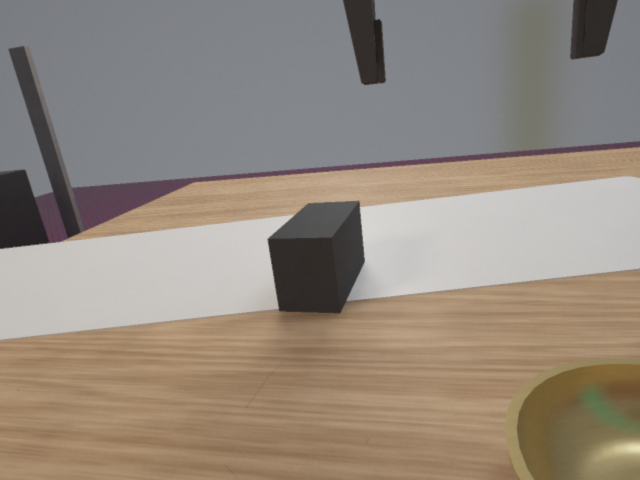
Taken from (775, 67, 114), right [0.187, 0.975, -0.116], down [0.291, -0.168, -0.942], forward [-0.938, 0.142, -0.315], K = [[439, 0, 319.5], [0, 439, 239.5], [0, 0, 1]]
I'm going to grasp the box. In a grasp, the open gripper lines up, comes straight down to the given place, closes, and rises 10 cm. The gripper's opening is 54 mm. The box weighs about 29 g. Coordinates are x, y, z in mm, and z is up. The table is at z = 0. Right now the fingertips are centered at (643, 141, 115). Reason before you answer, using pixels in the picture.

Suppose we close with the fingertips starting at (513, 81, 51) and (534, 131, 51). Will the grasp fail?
Open fingertips: (275, 209) and (362, 204)
Their height above the table: 51 mm
Way in: clear.
Between the pads: nothing. They close 7 mm short of it.
Answer: Yes
